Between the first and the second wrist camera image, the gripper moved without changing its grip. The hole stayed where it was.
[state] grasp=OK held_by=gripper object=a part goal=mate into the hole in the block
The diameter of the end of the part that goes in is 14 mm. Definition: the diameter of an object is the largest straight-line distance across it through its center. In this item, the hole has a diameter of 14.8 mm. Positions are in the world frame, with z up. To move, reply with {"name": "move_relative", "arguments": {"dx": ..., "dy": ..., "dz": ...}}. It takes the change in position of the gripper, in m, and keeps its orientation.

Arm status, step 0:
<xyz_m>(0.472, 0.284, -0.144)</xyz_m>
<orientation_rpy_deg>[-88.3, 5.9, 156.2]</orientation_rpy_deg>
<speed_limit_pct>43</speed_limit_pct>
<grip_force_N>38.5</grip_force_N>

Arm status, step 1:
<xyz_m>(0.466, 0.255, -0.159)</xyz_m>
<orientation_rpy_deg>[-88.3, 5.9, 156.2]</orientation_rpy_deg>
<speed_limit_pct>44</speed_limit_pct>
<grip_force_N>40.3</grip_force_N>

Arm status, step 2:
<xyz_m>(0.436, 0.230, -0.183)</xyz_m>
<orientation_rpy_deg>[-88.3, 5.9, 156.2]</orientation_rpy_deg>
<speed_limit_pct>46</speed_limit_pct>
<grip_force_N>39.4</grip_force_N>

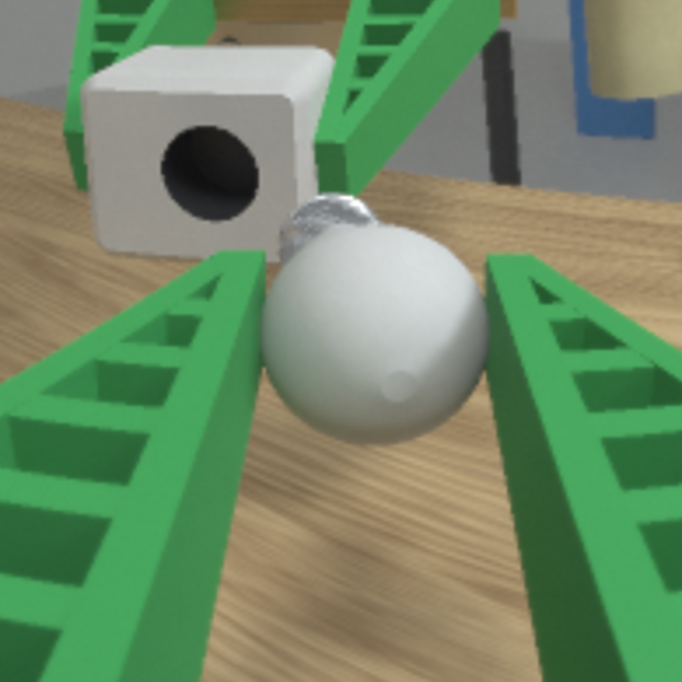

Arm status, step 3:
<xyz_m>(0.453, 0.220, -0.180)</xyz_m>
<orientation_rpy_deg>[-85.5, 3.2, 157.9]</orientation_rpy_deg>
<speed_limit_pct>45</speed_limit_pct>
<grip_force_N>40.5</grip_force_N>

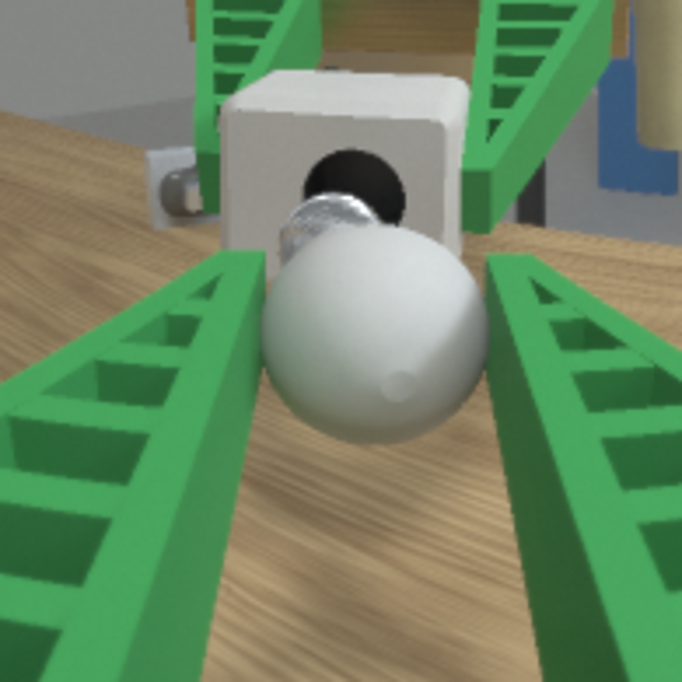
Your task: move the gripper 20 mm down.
{"name": "move_relative", "arguments": {"dx": 0.000, "dy": 0.000, "dz": -0.020}}
